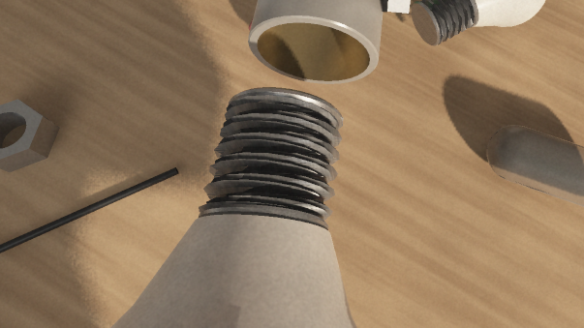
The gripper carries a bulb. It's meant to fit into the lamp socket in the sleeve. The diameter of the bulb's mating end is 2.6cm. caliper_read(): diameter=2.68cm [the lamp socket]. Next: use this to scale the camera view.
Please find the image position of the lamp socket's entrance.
(314, 55)
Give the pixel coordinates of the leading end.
(287, 111)
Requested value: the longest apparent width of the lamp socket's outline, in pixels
114
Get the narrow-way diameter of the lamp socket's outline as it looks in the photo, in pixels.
55
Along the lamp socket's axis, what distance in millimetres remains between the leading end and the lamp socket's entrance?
15.4 mm
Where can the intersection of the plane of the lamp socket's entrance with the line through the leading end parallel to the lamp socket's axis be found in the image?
(298, 53)
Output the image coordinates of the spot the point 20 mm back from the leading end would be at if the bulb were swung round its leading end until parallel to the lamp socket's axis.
(270, 200)
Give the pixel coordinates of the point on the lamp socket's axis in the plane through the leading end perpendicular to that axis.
(304, 112)
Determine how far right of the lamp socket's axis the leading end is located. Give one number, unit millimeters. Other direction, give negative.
-3.8
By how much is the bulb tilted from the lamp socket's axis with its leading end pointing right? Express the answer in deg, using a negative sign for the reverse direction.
0
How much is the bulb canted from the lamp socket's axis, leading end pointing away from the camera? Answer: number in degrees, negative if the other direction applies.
+1
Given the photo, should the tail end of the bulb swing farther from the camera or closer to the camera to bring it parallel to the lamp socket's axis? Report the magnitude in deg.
1 deg farther
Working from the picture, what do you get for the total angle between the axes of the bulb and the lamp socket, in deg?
1
